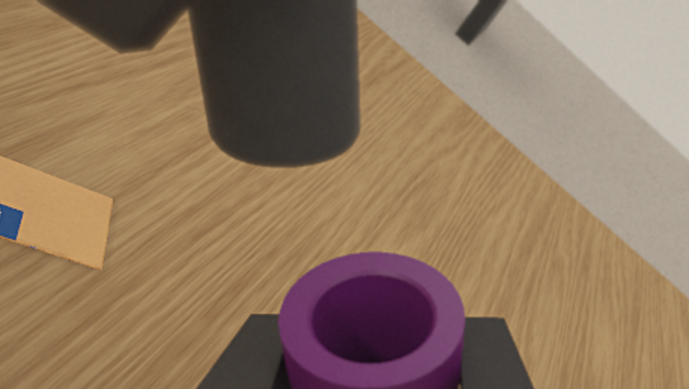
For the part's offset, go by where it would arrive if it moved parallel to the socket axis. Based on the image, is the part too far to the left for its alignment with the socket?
Yes
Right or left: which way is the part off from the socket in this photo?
It's off to the left.
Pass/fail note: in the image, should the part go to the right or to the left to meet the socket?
To the right
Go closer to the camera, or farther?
Closer.
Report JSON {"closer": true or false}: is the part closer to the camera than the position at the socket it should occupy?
{"closer": false}
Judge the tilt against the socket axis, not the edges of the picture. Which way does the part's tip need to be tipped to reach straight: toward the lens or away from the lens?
Away from the lens, by 7°.
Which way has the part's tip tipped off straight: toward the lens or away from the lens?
Toward the lens, by 7°.
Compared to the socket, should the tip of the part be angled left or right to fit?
Right.
